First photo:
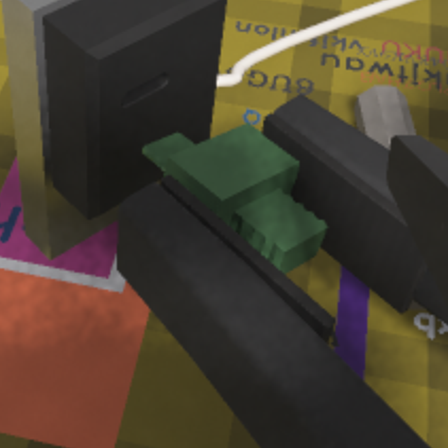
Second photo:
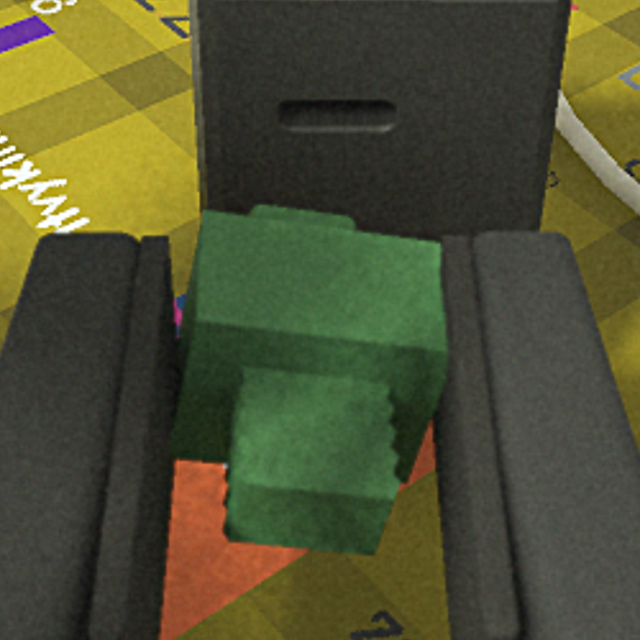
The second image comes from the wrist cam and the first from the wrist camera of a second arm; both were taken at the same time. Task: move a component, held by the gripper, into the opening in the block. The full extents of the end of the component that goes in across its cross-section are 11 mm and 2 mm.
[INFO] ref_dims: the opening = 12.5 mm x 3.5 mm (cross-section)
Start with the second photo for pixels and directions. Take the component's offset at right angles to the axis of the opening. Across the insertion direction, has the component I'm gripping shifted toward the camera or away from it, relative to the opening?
It has shifted away from the camera.
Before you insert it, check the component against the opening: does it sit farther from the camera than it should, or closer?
Farther
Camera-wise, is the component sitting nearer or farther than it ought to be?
farther
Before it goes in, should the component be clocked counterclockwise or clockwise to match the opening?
counterclockwise
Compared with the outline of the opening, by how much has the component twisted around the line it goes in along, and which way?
Clockwise, 11°.
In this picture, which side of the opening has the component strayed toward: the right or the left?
It has strayed toward the left.
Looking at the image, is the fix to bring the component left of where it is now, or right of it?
The fix is to bring it right.
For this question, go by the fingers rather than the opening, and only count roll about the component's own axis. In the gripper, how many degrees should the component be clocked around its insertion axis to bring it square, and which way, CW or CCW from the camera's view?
11° CCW
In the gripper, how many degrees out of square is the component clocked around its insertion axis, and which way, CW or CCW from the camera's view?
11° CW
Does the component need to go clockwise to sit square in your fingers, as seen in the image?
No
